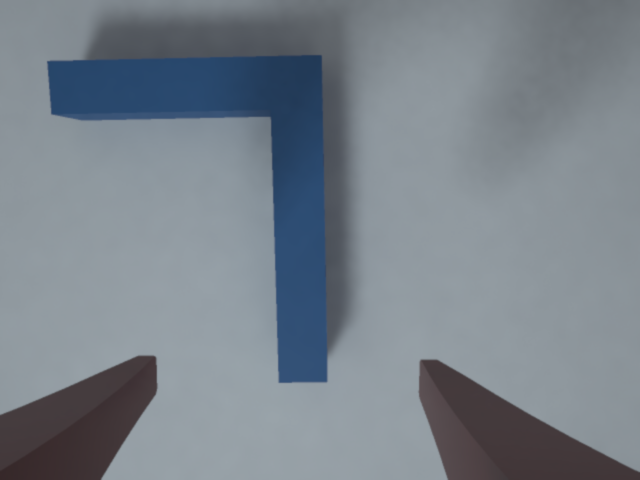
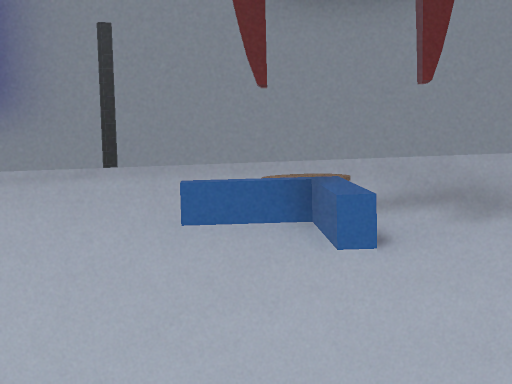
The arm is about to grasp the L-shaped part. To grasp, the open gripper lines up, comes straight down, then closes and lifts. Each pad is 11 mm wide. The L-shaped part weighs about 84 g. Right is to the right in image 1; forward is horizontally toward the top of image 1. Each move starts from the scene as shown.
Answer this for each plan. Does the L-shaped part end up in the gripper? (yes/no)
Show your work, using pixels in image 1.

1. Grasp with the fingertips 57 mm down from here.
Open fingertips: [201, 319] and [394, 321]
Their height above the table: 19 mm
Way in: clear.
The fingers overlap it by 6 mm from their tips.
Width at the pads: 18 mm
Once gripped, the pads press on it head-on.
Weight: about 84 g
Center of mass: [249, 170], 60 mm horizontally from the middle of where it's gripped
The pads can hold that.
Answer: yes

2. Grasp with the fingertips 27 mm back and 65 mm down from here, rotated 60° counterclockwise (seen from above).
Open fingertips: [252, 453] and [345, 302]
Their height above the table: 11 mm
Way in: clear.
The fingers overlap it by 15 mm from their tips.
They meet a corner or a slope.
That's too steep for friction to hold.
Answer: no
